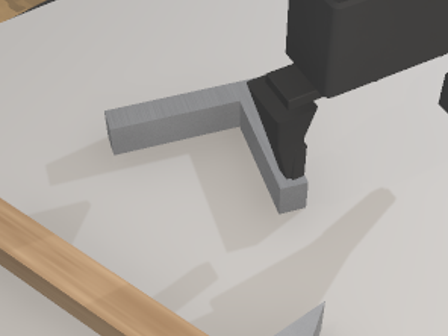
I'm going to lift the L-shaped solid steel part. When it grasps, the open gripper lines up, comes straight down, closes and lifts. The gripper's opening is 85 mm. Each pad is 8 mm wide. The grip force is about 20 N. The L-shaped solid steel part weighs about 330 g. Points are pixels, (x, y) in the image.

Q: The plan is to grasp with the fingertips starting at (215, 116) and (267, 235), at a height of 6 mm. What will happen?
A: A finger hits the L-shaped solid steel part on the way in.
